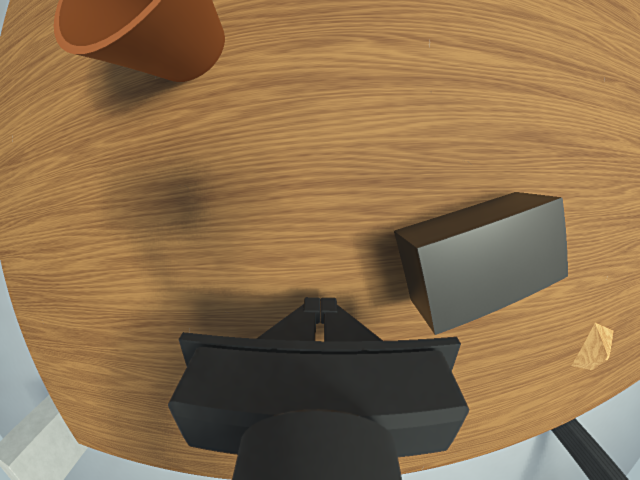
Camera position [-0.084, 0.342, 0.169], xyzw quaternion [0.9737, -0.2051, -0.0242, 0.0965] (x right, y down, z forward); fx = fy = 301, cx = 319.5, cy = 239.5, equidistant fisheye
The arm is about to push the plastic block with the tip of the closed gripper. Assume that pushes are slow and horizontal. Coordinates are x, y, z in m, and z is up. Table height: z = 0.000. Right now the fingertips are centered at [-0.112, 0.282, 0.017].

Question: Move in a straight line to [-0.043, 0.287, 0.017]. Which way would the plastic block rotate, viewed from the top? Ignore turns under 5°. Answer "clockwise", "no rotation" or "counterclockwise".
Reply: clockwise

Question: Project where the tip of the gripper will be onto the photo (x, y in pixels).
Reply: [433, 244]

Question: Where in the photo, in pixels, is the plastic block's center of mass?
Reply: [484, 253]

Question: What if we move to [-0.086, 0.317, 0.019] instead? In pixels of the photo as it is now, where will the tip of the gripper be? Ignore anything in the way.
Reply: [339, 227]

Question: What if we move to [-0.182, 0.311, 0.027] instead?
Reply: [183, 308]

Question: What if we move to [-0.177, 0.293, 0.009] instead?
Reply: [216, 319]

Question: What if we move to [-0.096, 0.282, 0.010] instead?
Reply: [345, 288]
